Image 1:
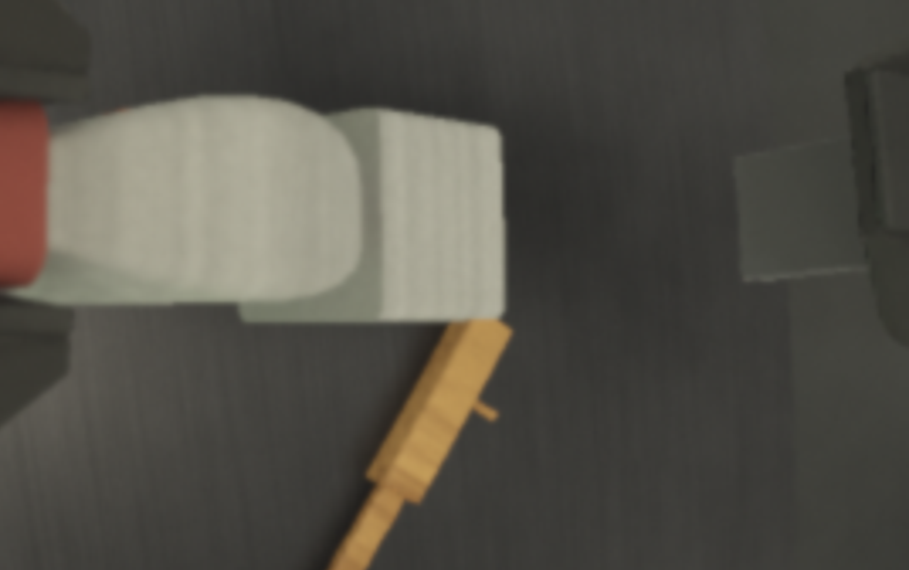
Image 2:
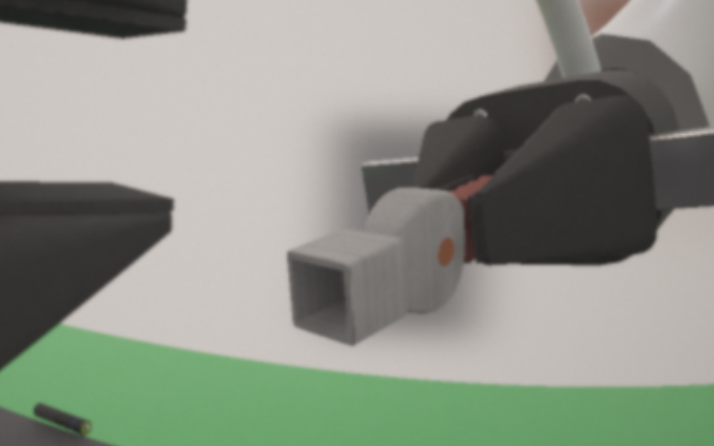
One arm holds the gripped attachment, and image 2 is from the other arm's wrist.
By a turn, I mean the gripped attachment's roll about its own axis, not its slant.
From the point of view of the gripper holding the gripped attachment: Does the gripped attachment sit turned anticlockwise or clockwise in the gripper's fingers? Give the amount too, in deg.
anticlockwise, 6 degrees
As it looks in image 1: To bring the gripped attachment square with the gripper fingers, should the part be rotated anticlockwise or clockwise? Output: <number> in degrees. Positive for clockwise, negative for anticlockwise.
6
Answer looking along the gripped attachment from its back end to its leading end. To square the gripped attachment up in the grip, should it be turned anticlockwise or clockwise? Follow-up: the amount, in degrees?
clockwise, 6 degrees
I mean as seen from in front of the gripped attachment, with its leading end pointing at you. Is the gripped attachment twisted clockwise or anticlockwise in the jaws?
clockwise
